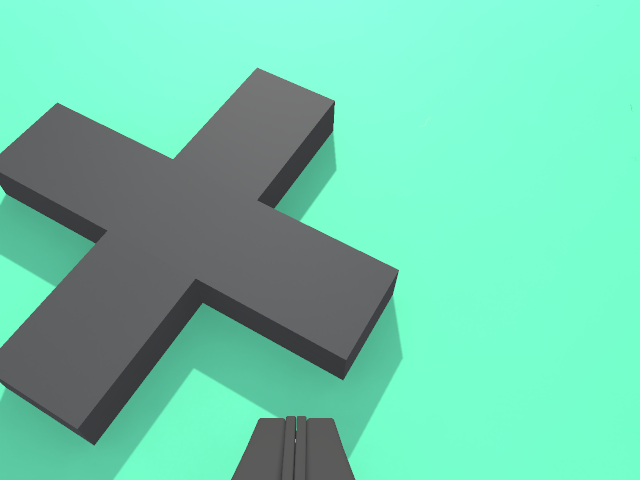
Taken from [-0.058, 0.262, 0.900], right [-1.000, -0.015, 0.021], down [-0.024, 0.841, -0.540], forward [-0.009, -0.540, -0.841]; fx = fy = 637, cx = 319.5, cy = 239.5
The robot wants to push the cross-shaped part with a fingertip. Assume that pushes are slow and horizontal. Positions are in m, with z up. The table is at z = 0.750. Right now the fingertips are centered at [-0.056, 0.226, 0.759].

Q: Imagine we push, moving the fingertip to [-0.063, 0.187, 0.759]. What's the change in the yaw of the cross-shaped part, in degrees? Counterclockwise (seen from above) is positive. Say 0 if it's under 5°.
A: 18
